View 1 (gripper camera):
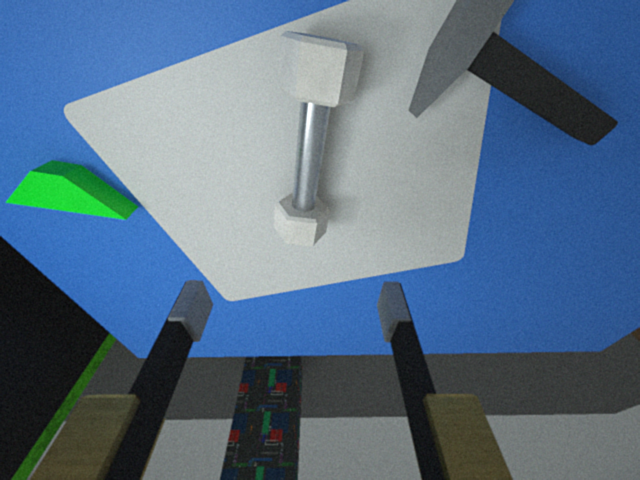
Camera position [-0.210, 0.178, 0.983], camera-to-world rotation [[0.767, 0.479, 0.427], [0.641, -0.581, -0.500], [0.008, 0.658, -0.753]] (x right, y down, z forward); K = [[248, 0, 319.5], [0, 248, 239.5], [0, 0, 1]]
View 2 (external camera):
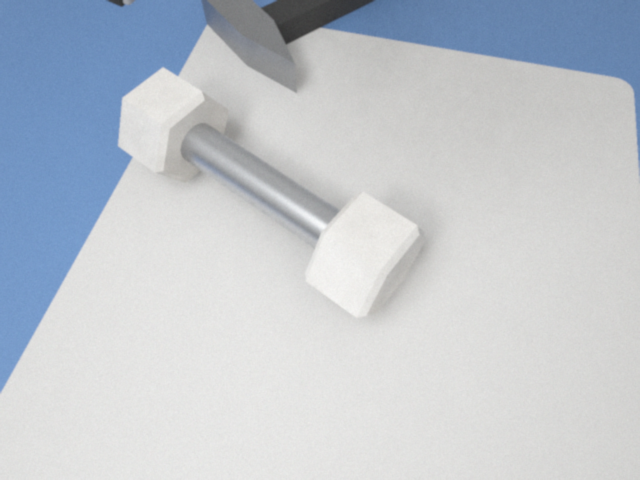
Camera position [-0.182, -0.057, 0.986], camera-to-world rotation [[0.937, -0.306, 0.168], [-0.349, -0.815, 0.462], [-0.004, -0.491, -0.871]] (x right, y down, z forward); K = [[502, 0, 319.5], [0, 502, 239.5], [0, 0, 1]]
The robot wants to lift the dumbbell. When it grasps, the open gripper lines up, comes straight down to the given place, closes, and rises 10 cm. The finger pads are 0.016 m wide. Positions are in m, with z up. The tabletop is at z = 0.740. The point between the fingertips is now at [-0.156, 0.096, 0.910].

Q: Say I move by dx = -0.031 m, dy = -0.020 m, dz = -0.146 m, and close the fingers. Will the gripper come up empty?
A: Yes.

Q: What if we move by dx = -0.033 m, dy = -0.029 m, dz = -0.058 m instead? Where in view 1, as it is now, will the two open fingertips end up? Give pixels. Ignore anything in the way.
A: [170, 221] and [296, 223]

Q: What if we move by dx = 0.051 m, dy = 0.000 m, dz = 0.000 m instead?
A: [295, 327] and [439, 328]

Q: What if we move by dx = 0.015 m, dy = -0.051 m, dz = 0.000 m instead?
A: [197, 342] and [332, 342]

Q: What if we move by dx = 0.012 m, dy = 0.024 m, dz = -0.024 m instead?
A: [265, 243] and [421, 244]
